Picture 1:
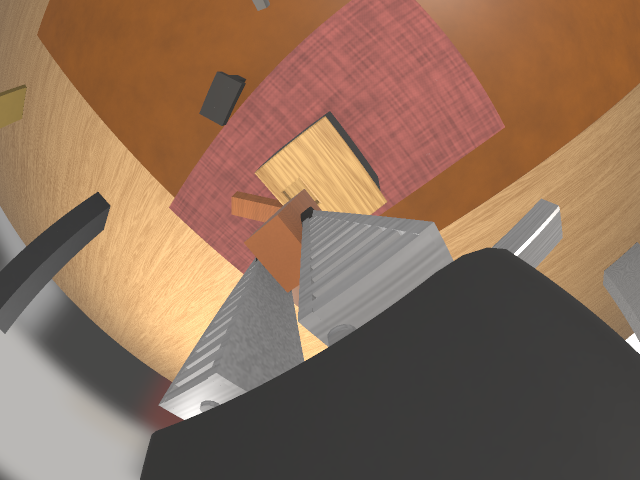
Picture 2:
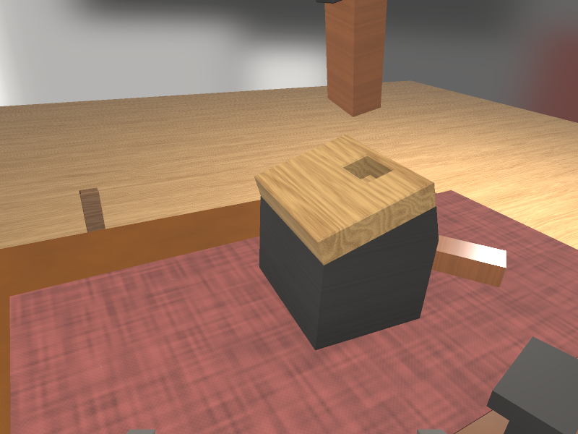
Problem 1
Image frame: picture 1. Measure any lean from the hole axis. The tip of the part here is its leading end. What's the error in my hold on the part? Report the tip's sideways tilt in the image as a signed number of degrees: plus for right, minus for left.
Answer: 10°

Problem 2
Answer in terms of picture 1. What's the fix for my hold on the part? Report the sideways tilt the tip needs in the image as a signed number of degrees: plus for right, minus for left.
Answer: -10°

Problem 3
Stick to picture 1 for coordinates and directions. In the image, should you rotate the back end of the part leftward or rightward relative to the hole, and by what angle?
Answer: Rightward, 10°

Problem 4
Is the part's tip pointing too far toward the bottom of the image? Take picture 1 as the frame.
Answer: Yes

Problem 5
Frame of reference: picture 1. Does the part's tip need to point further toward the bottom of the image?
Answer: No

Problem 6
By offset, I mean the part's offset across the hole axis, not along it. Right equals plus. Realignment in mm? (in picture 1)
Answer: -1 mm

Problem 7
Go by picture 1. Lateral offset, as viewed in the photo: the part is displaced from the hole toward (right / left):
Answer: Right
